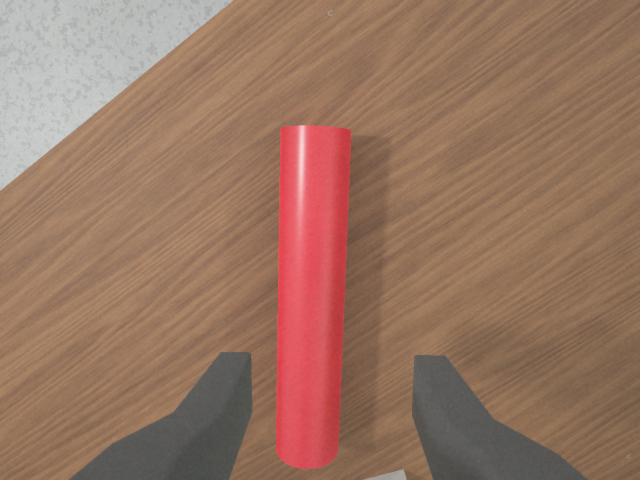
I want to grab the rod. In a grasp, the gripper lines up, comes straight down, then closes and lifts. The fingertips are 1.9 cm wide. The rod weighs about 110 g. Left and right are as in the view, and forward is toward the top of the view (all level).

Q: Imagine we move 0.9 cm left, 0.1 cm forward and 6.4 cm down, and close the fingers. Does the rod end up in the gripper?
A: No.

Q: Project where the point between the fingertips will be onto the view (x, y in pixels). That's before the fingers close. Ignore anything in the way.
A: (310, 307)
